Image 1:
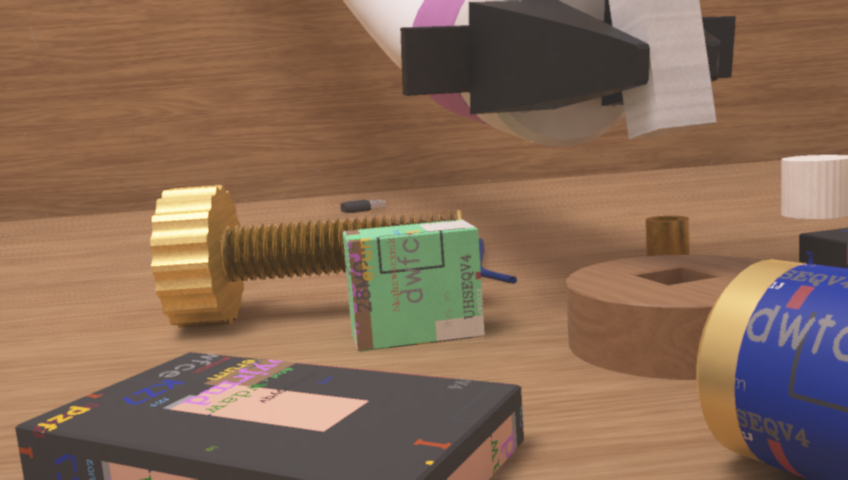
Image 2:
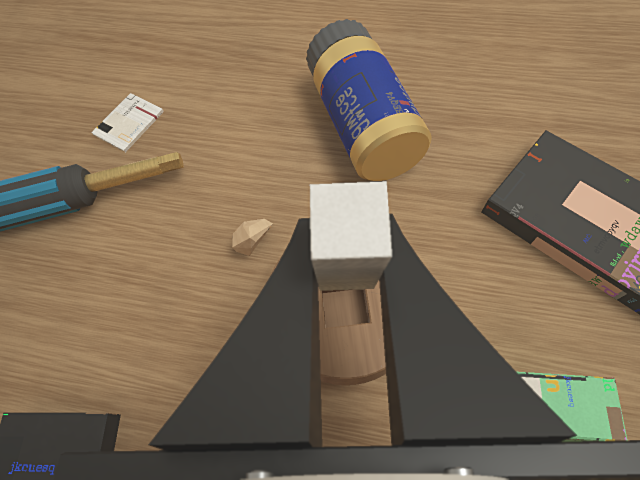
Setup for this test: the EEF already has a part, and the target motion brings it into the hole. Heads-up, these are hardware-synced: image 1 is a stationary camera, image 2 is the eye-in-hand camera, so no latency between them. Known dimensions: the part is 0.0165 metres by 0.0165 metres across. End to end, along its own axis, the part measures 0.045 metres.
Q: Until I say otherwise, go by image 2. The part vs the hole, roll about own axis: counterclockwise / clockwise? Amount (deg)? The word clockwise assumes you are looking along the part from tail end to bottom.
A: clockwise, 5°
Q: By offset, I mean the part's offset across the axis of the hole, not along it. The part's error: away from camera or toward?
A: Away from the camera.
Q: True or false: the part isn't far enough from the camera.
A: False
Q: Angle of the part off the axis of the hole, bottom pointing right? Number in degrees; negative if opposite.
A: -1
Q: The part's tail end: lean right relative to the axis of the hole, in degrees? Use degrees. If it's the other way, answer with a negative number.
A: 1
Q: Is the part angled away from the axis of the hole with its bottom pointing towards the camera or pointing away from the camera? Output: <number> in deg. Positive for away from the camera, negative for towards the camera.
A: 11
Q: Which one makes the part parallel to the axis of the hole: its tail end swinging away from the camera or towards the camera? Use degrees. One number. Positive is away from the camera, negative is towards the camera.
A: 11
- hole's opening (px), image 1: [675, 274]
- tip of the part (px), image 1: [671, 131]
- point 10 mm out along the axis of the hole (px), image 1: [674, 239]
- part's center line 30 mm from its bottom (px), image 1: [655, 20]
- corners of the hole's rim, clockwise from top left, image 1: [630, 273], [681, 265], [722, 275], [668, 284]
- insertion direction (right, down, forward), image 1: [0.07, 0.98, 0.17]
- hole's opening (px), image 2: [344, 303]
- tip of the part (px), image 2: [345, 263]
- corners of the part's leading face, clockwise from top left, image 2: [318, 238], [370, 236], [373, 289], [319, 290]
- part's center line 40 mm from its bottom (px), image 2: [349, 226]
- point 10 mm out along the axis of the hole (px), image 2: [344, 295]
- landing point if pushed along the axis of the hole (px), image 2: [346, 301]
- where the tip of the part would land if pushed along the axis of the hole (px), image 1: [674, 275]
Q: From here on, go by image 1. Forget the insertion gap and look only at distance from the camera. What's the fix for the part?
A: Move it away from the camera.
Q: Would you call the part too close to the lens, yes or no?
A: Yes
